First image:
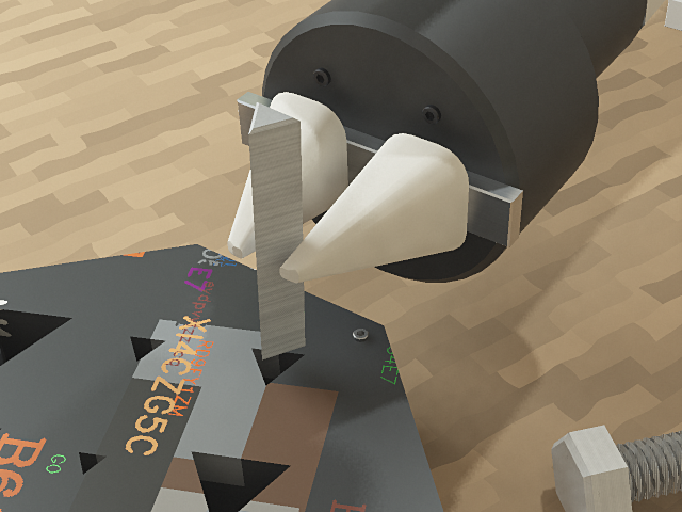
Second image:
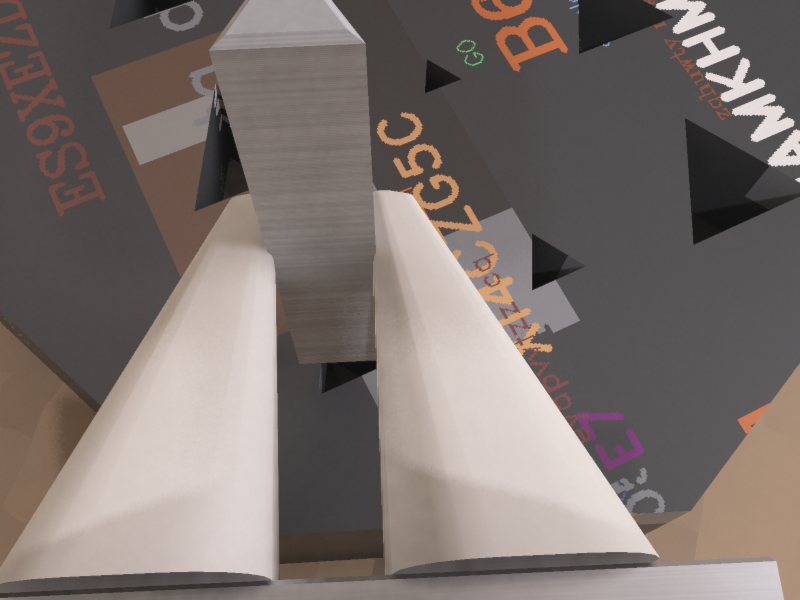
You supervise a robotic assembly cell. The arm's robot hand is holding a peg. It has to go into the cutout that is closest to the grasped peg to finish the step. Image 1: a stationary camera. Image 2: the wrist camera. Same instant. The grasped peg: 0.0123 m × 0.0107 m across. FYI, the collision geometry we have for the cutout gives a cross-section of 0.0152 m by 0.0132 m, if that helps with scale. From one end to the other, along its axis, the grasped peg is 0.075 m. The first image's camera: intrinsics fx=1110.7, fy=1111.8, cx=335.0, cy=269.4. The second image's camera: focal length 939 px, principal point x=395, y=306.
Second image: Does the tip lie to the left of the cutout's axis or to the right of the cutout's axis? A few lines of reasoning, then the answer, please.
Tip at x=340, y=341, cutout at x=350, y=352
Gap along the axis ≈ 6.7 mm
Pushed straight in, it lands at x=339, y=356
Its miss has a component of 10.0 px to the left
Scale that way ≈ 6.28 px/mm
Offset = 10.0 / 6.28 = 1.6 mm
Answer: left
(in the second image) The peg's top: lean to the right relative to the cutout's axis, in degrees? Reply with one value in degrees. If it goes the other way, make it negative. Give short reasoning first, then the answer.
Tip at x=340, y=341
50 mm back along its center line: x=312, y=169
If it were straight, that would be at x=342, y=174
The difference has a component of 30.3 px to the left
At about 9.67 px/mm, that's 30.3 / 9.67 = 3.1 mm
Its top leans asin(3.1 / 50) = 4° that way, so its tip points to the right
Answer: -4
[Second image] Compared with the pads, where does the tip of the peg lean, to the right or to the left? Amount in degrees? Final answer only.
right, 4°
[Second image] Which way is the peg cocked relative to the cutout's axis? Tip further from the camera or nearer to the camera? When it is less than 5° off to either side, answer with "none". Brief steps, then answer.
If it were straight, the peg would be seen about 20° from end-on
It's seen about 21° from end-on
Its top leans 21 - 20 = 1° further from the camera, so its tip points nearer to the camera
Answer: none
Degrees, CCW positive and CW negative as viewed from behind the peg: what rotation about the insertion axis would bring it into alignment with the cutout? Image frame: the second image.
23°
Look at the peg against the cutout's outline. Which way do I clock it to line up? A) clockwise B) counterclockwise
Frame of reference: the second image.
B
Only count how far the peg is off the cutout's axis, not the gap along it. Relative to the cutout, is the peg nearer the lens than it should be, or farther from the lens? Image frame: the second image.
Nearer
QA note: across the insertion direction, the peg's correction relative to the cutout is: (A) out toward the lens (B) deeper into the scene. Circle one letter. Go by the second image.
B
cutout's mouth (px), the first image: x=274, y=362
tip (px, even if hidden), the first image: x=278, y=345
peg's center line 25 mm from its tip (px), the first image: x=275, y=278
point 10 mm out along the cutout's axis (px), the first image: x=271, y=336
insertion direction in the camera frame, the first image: [0.04, 0.76, 0.65]
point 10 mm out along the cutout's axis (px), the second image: x=351, y=329
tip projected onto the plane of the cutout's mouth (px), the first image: x=280, y=363
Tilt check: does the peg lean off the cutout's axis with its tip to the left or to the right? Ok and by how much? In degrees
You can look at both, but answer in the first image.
left, 2°
